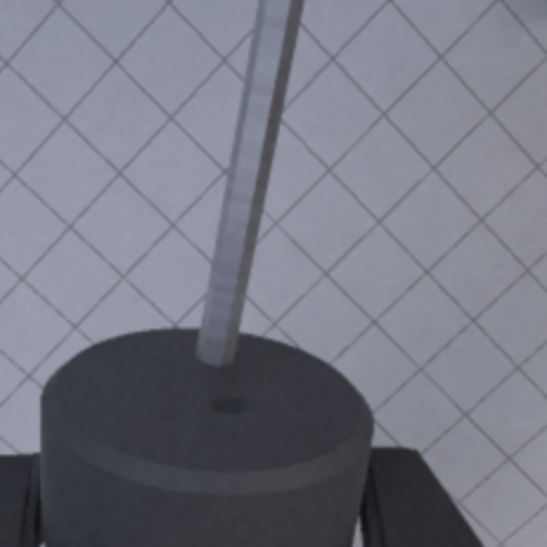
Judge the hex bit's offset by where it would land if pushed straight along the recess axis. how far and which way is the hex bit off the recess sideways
1.8 mm left

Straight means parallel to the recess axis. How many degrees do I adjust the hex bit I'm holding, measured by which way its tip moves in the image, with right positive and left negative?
5°

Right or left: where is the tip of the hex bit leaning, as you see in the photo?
left

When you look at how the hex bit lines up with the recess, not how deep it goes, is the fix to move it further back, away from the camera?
No

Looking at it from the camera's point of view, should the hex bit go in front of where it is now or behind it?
front

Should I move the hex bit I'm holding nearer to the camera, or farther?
I should move it nearer.
